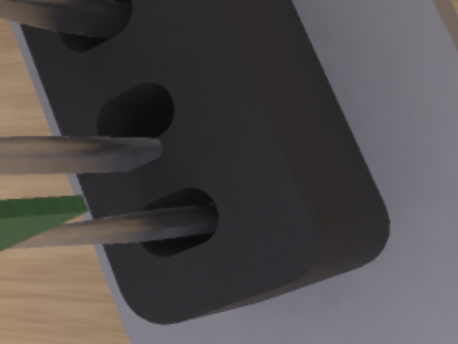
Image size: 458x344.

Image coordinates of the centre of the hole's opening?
(134, 117)
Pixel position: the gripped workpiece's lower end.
(149, 155)
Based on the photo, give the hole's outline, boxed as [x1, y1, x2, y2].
[96, 82, 174, 151]
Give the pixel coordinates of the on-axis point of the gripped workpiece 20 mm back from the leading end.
(93, 155)
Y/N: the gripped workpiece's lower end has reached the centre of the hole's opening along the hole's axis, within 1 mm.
Yes
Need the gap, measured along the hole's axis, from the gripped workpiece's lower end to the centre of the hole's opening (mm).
0.1 mm
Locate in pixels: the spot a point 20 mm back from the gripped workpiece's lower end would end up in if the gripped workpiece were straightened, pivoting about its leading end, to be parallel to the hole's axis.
(93, 155)
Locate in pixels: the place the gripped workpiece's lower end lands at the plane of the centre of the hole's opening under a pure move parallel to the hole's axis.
(149, 155)
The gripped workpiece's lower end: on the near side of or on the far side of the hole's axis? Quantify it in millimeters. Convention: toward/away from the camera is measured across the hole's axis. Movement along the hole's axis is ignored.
Near side, 3.3 mm
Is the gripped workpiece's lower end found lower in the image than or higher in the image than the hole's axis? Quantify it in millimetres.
Lower, 7.0 mm
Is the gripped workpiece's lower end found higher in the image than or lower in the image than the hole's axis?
Lower
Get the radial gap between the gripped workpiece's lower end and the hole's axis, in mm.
7.8 mm
